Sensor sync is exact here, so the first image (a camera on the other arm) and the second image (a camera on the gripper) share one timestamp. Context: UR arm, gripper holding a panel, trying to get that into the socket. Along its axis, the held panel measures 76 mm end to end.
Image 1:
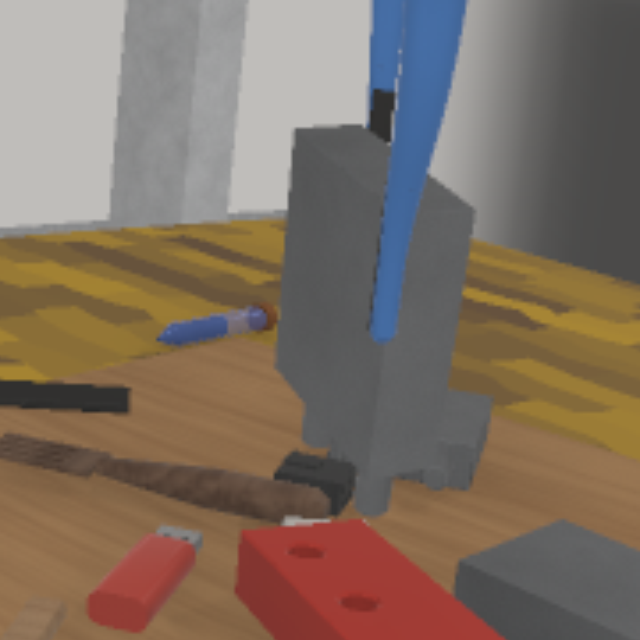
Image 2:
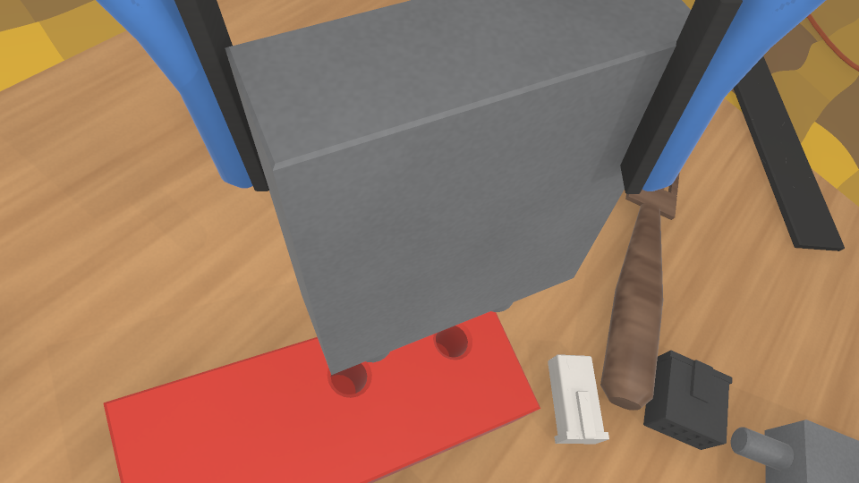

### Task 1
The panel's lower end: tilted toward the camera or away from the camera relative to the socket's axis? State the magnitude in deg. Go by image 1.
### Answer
away, 14°
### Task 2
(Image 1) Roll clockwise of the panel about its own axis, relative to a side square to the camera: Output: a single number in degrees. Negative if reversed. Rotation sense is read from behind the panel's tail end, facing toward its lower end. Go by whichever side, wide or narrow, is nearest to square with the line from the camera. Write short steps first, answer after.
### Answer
Across its lower end, its midline runs from [328, 475] to [358, 469]
Square to the camera, that would run from [326, 470] to [360, 474]
So it's rolled about 30° counterclockwise
=> -30
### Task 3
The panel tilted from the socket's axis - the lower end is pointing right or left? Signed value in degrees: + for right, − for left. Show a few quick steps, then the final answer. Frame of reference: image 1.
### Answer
Lower end at [343, 472]
50 mm back along its center line: [366, 279]
If it were straight, that would be at [368, 262]
The difference has a component of 0.1 px left
At about 4.63 px/mm, that's 0.1 / 4.63 = 0.0 mm
Its tail end leans asin(0.0 / 50) = 0° that way
=> 0
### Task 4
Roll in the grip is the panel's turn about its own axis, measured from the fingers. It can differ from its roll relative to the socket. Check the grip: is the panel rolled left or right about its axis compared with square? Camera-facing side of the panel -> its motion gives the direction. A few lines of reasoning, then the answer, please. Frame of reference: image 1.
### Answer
Across its lower end, its midline runs from [328, 475] to [358, 469]
Square in the fingers, that would run from [326, 471] to [360, 473]
So it's rolled about 24° right
=> right
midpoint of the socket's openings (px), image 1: [331, 574]
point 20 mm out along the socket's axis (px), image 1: [341, 497]
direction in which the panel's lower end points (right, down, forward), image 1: [-0.09, 0.84, 0.54]
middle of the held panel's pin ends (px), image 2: [435, 319]
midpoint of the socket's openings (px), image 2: [403, 356]
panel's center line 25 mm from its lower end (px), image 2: [443, 264]
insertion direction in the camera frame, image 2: [-0.29, 0.45, 0.85]
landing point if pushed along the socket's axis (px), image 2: [403, 356]
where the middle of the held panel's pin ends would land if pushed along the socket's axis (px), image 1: [331, 574]
